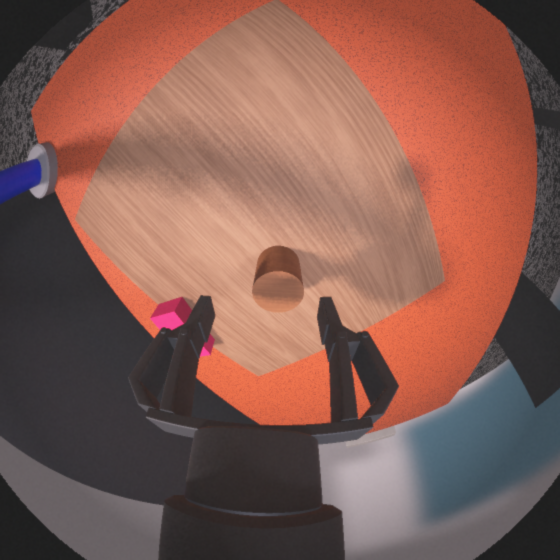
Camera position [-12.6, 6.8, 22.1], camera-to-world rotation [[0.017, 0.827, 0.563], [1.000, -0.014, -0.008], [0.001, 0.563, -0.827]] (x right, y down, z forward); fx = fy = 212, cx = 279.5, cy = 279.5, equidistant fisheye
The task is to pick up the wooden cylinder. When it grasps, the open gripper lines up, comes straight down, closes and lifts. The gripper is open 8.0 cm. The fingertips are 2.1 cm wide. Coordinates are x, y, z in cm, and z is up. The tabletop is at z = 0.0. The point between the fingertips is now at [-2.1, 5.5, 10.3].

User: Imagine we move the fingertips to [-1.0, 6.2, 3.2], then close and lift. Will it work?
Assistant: Yes

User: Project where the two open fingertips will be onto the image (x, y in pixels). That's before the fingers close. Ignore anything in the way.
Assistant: [238, 269] and [313, 270]
